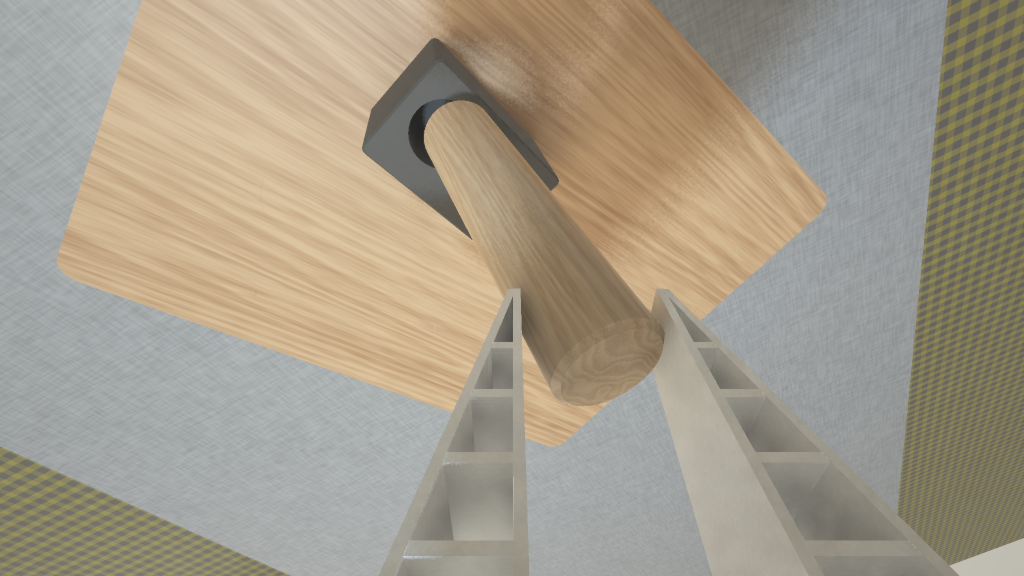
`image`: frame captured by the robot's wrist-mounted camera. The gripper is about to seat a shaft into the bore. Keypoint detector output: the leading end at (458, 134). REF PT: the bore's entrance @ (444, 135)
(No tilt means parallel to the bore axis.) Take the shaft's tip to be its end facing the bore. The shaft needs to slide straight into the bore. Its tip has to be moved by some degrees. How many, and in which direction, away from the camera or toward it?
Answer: 8 degrees, away from the camera.
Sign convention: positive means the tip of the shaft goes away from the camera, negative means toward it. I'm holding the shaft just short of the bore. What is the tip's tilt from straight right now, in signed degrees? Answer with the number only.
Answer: -8
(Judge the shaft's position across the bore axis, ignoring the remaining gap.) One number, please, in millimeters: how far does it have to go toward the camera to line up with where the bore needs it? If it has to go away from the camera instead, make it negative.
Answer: -6 mm
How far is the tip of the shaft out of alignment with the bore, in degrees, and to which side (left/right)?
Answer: 10 degrees, left
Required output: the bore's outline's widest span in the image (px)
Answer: 72
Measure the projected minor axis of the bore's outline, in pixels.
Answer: 69
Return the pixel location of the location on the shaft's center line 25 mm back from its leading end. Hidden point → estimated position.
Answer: (478, 165)
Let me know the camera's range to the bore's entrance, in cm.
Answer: 21.0 cm
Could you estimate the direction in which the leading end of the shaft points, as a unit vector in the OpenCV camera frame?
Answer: [-0.35, -0.64, 0.68]
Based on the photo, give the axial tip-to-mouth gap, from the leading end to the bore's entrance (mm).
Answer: 22
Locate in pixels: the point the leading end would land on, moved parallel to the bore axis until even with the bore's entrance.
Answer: (453, 118)
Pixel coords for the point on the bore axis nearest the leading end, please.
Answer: (447, 153)
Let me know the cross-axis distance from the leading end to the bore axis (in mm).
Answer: 8
